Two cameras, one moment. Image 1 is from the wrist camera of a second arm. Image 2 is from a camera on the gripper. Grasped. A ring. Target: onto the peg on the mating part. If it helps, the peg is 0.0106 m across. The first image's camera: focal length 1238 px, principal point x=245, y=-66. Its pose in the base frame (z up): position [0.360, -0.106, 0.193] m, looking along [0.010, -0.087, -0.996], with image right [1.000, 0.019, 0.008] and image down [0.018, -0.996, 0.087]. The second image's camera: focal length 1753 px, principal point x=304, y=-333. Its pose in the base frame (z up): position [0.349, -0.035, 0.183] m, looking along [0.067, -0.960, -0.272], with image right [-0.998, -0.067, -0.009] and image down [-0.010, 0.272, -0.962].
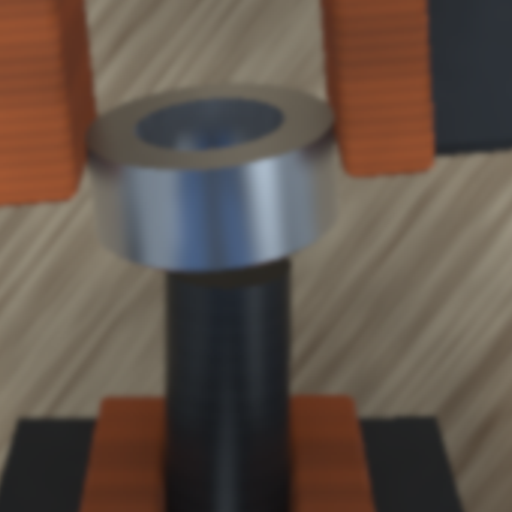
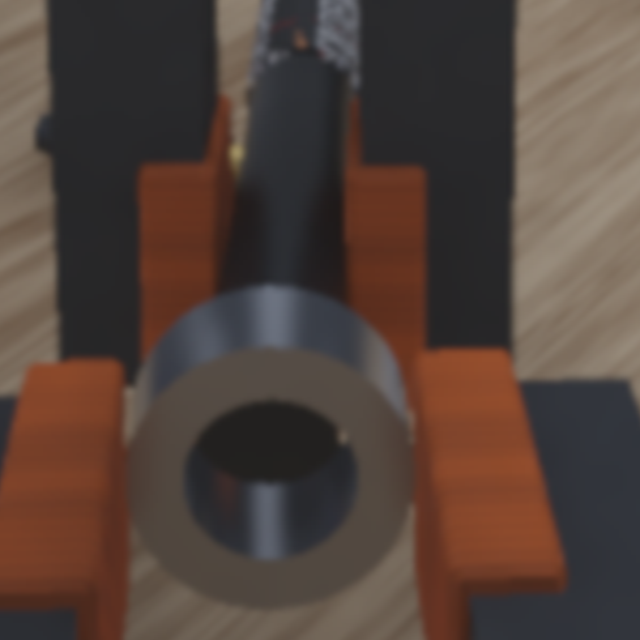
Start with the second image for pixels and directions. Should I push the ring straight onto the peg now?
Not yet. Tilt the ring's tail end 4° to the left and 6° further from the camera, pivoting on its leading end. Shift the ring 8.6 mm further from the camera. Then slide it straight on.
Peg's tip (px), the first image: x=227, y=264
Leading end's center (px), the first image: x=217, y=217
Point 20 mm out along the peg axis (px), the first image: x=228, y=25
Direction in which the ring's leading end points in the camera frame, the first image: [0.08, 0.98, 0.19]
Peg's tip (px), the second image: x=267, y=446
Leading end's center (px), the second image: x=269, y=410
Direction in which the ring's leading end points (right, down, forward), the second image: [-0.03, -0.17, 0.98]
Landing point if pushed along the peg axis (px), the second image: x=276, y=346
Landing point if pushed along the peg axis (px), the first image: x=217, y=304
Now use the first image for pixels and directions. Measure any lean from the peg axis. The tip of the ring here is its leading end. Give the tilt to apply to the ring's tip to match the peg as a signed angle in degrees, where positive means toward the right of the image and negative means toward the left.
-5°
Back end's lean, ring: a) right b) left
b
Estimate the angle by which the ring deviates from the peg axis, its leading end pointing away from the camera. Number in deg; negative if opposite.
6
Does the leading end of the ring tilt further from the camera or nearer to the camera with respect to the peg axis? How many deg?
Further, 6°
